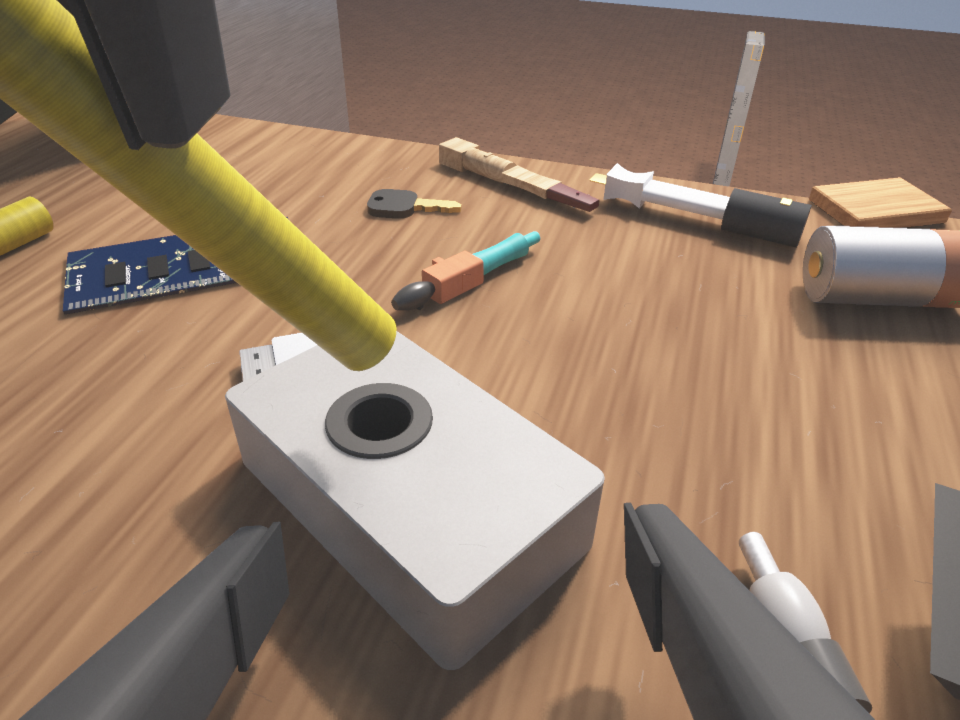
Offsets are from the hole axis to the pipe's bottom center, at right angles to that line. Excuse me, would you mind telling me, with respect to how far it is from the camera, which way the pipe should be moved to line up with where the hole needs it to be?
Nearer the camera
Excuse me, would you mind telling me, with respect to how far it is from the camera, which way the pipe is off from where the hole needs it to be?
Too far from the camera
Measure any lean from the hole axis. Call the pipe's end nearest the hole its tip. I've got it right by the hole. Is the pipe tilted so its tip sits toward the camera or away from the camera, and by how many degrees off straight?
Tip away from the camera, 14.7°
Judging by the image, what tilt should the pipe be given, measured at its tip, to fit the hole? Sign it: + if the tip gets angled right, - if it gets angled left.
-30.4°
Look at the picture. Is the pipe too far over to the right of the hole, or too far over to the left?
left
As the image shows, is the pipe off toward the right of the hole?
No
